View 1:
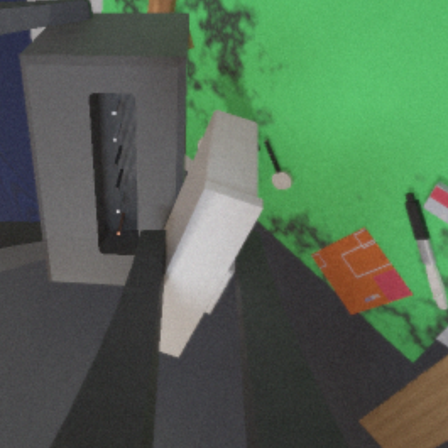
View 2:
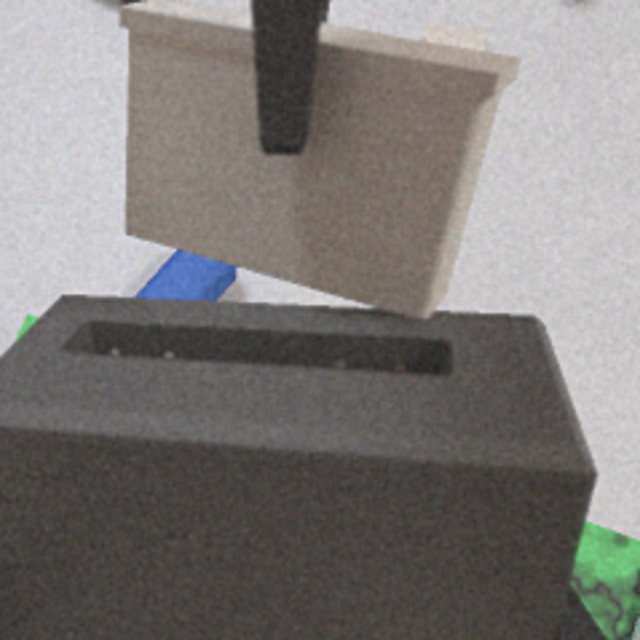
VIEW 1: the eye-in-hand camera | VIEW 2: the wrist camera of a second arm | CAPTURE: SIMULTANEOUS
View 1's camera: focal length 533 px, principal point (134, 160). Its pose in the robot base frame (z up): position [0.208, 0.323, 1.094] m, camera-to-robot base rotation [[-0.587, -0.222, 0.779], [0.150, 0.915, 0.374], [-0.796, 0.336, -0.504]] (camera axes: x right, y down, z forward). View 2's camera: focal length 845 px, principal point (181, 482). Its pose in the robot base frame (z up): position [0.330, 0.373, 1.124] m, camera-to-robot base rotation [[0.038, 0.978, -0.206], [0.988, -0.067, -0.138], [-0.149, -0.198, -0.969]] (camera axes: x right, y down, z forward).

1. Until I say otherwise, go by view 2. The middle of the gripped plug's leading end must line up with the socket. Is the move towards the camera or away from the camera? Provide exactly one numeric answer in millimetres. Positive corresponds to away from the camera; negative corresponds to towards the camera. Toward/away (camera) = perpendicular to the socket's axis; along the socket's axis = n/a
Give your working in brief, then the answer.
View 2: leading end at (278, 263), socket at (252, 346)
View 1: leading end at (202, 192), socket at (115, 180)
Let g be the gap along the axis, d the offset away from view 2's camera, and s the offset to the right in view 2
s ≈ 2.6 mm
In view 2 it looks 9.7 mm out along the axis: 0.92 g + 0.39 d - 0.01 s = 9.7
In view 1 it looks 17.7 mm across the axis (right is positive): 0.92 d + 0.39 s = 17.7
Solving: g = 2.9 mm, d = 18.1 mm
=> -18.1
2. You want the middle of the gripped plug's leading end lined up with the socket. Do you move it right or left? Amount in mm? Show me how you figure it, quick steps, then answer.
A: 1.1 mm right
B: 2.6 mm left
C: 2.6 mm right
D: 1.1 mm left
Leading end at (278, 263), socket at (252, 346)
Gap along the axis ≈ 3.0 mm
Pushed straight in, it lands at (277, 287)
Its miss has a component of 23.4 px right
Scale that way ≈ 8.94 px/mm
Offset = 23.4 / 8.94 = 2.6 mm
=> B
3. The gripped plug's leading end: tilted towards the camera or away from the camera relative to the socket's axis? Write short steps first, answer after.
Leading end at (278, 263)
10 mm back along its center line: (289, 179)
If it were straight, that would be at (280, 176)
The difference has a component of 1.9 px towards the camera
At about 1.99 px/mm, that's 1.9 / 1.99 = 1.0 mm
Its back end leans asin(1.0 / 10) = 6° that way, so its leading end points away from the camera
=> away
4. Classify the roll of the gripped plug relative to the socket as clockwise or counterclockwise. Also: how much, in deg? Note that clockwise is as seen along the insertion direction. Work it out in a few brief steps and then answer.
Across its leading end, its midline runs from (140, 224) to (436, 308)
Matched to the socket, that would run from (120, 239) to (443, 288)
So it's rolled about 17° clockwise
=> 17° clockwise
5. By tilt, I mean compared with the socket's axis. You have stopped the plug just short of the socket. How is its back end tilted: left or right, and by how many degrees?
Right, 6°
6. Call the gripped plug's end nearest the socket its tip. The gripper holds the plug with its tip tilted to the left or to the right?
The tip is tilted to the left.
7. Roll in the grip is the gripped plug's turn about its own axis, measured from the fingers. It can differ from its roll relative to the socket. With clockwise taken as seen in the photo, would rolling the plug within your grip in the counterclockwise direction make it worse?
No
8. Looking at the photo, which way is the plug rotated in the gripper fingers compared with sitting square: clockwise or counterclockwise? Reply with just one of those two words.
clockwise
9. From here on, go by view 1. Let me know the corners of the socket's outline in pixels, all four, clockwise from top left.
(88, 92), (135, 93), (138, 255), (98, 253)
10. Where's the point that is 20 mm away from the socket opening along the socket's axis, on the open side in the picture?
(100, 237)
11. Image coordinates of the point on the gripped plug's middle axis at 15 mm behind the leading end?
(195, 243)
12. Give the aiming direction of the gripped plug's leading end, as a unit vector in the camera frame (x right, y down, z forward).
[0.18, -0.57, 0.80]
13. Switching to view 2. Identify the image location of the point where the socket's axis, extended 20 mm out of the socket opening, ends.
(254, 140)
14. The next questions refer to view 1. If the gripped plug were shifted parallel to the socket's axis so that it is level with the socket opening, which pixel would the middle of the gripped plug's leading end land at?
(201, 184)
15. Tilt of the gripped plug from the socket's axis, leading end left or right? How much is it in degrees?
4° right
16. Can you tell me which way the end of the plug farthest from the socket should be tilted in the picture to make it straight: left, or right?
Right
